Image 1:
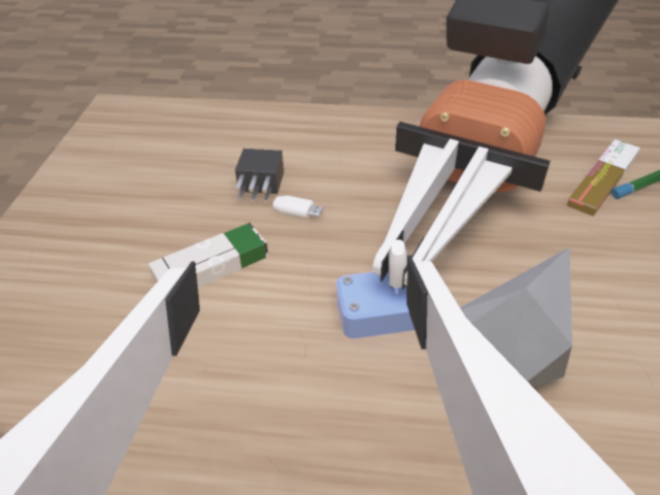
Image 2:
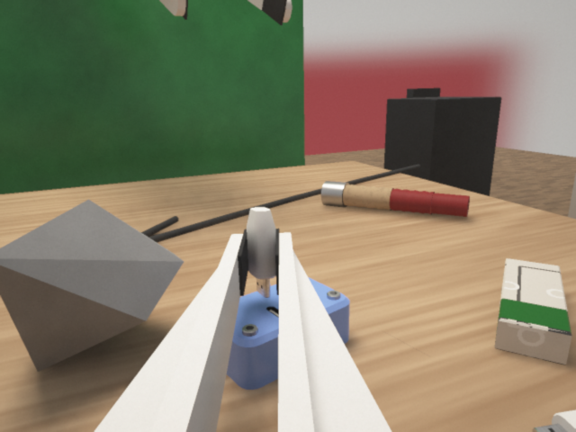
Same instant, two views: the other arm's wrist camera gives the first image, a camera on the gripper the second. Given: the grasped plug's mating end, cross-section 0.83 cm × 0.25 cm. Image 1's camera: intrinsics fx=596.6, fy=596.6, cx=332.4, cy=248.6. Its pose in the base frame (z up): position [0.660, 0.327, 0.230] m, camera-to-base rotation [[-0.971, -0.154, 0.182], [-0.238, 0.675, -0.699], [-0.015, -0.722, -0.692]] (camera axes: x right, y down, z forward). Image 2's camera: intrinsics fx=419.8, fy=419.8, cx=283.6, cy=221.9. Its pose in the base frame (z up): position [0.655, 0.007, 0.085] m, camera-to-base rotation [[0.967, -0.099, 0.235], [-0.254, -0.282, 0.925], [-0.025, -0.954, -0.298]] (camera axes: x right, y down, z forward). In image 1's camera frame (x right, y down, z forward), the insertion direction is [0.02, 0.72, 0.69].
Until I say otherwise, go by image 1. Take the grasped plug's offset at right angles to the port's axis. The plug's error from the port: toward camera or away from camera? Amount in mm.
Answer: Toward camera, 6 mm.
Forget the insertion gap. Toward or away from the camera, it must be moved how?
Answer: Away from the camera
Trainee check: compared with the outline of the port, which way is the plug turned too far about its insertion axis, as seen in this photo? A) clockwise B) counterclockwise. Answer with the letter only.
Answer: A
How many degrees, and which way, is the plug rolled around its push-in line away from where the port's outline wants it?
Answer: 13° clockwise.
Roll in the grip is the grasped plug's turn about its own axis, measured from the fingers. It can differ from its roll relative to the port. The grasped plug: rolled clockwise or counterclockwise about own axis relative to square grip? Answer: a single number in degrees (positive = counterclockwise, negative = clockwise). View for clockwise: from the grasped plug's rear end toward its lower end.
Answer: 24
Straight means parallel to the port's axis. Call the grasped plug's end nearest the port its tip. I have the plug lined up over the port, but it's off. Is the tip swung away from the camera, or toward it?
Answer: Away from the camera.
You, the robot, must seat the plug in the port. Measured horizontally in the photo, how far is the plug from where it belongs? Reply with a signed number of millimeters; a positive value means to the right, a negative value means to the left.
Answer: +2 mm
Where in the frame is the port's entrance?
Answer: [392, 282]
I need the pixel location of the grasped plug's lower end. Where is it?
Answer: [396, 286]
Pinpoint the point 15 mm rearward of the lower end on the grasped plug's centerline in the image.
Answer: [397, 267]
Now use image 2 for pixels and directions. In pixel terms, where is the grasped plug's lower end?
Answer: [263, 293]
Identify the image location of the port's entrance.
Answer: [276, 311]
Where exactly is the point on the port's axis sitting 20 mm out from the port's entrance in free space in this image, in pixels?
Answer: [274, 255]
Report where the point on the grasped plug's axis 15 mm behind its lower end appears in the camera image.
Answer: [261, 250]
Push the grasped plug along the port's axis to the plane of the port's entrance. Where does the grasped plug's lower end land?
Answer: [264, 304]
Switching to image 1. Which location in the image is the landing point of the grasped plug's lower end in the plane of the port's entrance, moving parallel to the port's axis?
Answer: [396, 292]
